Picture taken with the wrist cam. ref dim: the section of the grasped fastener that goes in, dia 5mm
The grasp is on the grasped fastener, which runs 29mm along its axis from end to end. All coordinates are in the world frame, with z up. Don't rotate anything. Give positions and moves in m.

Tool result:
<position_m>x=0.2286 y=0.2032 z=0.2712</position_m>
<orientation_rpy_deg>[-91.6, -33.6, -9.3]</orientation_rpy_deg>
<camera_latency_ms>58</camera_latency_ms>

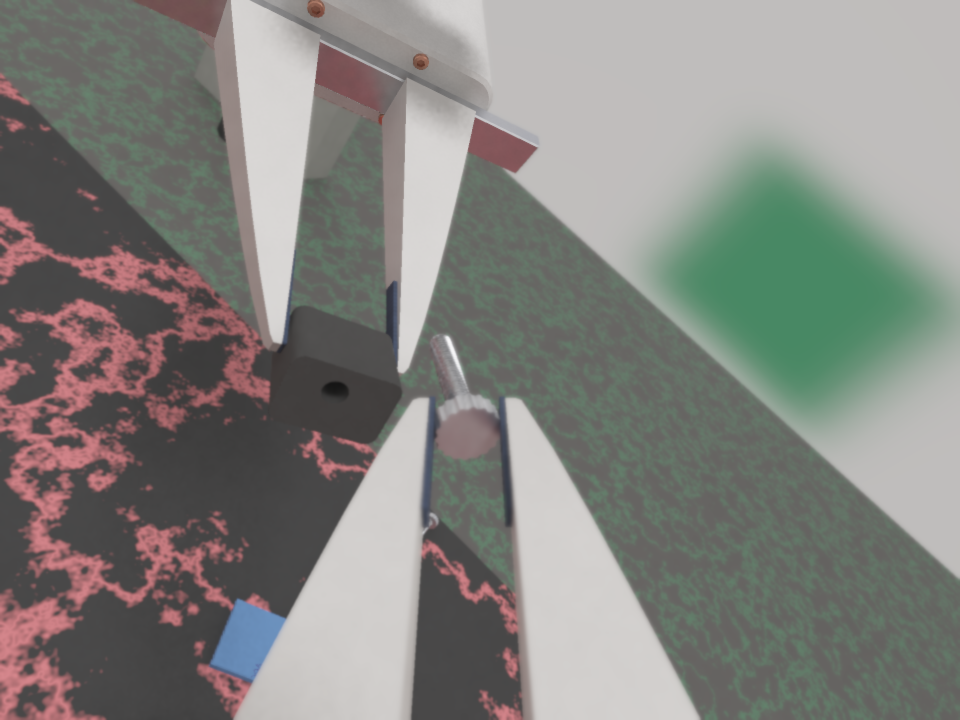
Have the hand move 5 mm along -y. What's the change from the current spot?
x=0.0000 y=-0.0050 z=0.0000
